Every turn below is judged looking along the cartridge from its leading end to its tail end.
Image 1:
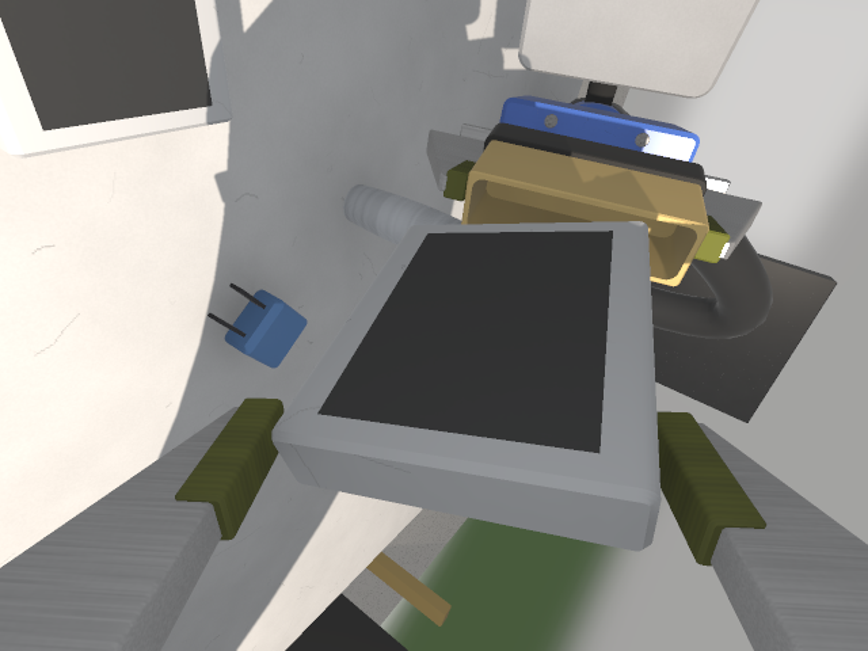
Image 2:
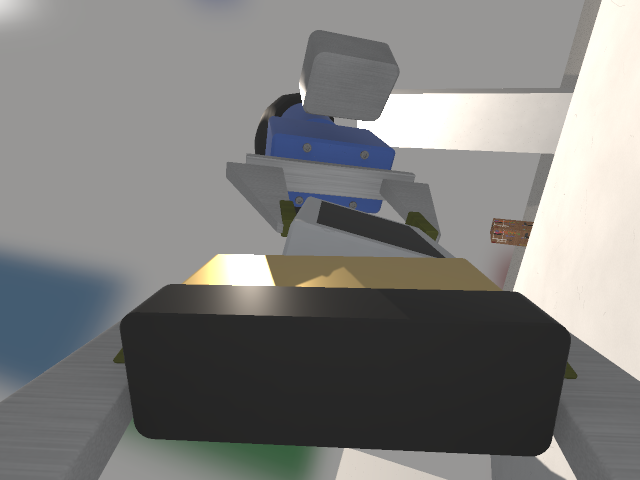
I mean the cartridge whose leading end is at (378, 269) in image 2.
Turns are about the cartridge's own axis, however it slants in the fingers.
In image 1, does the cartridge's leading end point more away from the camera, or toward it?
Away
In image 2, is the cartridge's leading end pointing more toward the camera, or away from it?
Toward
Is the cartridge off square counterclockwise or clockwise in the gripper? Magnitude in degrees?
Clockwise, 9 deg
